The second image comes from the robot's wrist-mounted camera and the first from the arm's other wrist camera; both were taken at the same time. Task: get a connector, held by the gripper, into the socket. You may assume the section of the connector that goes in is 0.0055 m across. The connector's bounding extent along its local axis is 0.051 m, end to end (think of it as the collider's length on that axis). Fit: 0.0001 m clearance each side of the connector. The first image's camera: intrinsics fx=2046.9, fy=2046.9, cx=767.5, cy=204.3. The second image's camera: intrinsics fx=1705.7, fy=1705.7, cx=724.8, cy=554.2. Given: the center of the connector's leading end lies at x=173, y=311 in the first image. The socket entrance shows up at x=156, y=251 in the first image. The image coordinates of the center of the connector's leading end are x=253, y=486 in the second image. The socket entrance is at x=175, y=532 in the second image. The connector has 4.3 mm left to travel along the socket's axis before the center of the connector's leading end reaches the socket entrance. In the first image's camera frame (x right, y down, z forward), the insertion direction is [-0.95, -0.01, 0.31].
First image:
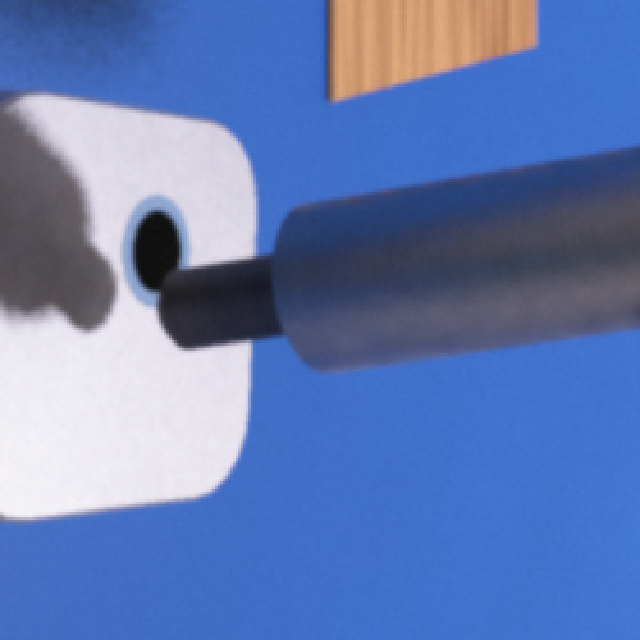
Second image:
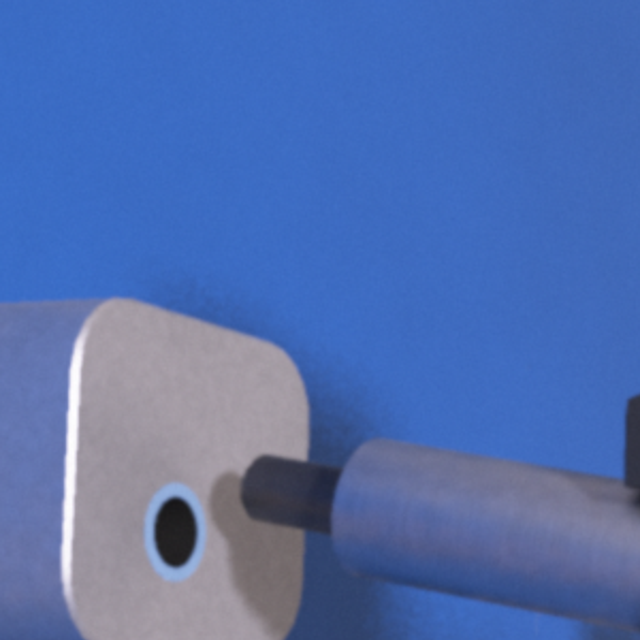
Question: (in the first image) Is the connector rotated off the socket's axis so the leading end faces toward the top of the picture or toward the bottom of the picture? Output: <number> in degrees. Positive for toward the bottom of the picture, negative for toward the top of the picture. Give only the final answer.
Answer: 9
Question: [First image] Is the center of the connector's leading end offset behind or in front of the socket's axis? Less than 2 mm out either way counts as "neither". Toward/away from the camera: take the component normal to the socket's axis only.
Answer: in front
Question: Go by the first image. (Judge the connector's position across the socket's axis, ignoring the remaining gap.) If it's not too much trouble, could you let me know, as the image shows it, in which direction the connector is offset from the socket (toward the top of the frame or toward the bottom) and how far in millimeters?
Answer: Toward the bottom of the frame, 4.0 mm
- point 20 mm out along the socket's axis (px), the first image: x=416, y=256
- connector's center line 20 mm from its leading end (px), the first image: x=443, y=268
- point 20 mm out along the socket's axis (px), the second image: x=398, y=533
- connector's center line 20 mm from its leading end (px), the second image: x=471, y=526
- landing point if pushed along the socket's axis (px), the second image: x=208, y=486
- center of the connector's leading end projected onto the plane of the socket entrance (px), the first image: x=118, y=309
